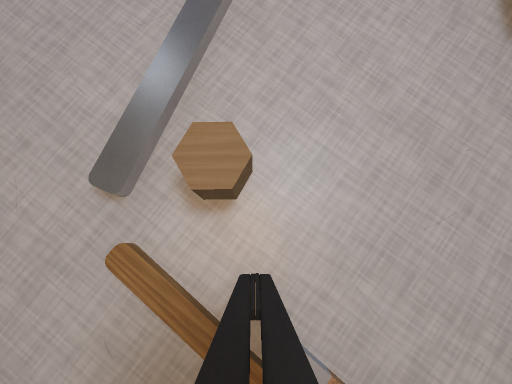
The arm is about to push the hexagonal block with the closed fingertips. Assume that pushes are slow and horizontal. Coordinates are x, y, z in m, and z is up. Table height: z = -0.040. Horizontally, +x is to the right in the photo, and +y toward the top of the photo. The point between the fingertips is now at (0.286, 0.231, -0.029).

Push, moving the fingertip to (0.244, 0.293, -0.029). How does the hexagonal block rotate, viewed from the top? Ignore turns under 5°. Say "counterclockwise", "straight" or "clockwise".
clockwise

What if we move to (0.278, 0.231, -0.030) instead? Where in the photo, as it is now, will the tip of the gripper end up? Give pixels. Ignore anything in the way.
(241, 278)

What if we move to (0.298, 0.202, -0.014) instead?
(276, 338)
